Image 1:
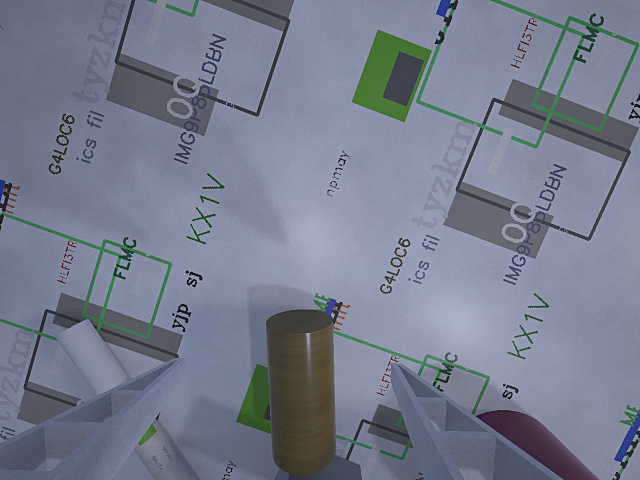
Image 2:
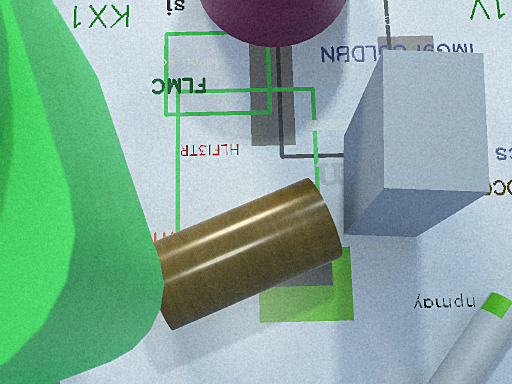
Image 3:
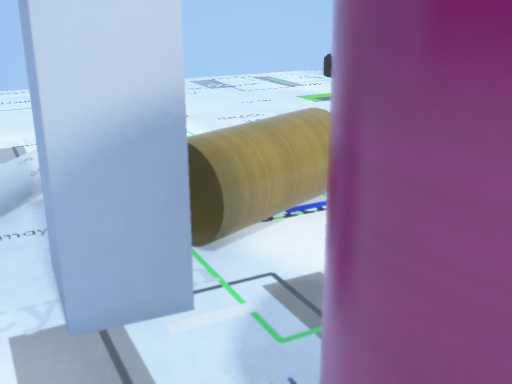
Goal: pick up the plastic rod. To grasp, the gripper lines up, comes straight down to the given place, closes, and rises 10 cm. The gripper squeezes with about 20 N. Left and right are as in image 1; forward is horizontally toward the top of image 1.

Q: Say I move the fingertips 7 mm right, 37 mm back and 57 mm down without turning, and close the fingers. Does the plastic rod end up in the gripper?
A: Yes

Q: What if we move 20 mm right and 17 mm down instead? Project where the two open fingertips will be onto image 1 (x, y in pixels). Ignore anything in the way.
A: [258, 343] and [433, 348]

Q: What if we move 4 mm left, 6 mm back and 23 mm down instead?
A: [200, 352] and [367, 355]

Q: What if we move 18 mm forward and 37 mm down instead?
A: [221, 283] and [372, 287]

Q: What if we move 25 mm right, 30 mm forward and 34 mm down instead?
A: [276, 259] and [433, 263]
